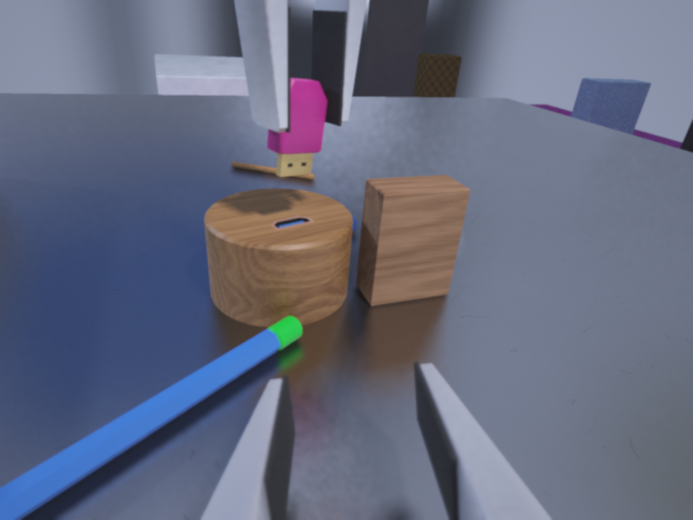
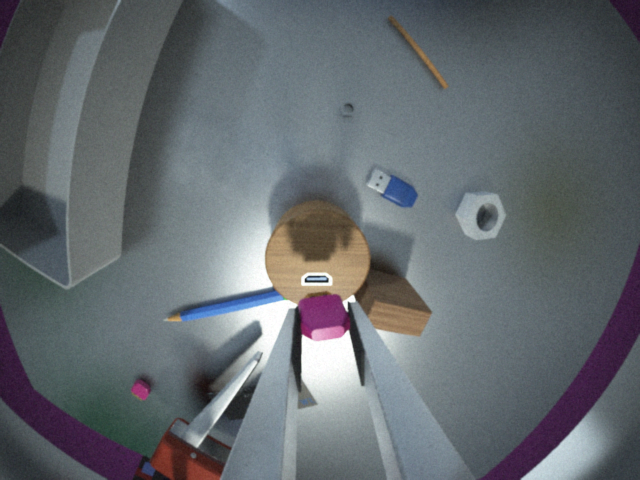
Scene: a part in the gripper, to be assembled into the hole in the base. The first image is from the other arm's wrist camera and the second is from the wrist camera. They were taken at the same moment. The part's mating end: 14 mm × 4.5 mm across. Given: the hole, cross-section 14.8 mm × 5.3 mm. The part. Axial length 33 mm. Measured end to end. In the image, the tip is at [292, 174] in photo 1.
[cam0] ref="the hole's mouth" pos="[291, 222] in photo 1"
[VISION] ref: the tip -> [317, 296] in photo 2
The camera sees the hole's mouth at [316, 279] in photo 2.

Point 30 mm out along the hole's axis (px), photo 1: [292, 146]
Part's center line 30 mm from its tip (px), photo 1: [300, 89]
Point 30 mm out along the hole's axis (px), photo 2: [318, 305]
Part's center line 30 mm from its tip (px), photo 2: [326, 329]
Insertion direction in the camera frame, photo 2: [-0.04, -0.28, 0.96]
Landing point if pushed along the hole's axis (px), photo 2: [316, 279]
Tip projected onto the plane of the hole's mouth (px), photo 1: [291, 222]
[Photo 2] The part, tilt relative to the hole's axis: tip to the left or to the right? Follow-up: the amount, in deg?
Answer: Left, 5°
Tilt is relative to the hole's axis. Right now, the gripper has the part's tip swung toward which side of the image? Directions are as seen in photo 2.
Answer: Left
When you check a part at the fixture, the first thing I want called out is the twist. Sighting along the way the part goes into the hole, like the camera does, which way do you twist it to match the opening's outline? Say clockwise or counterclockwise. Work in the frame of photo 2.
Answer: clockwise
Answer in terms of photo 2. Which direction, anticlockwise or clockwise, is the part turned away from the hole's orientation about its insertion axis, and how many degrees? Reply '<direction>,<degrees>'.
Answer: anticlockwise,6
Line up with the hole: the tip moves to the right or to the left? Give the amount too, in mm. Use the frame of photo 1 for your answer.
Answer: Left, 0.1 mm
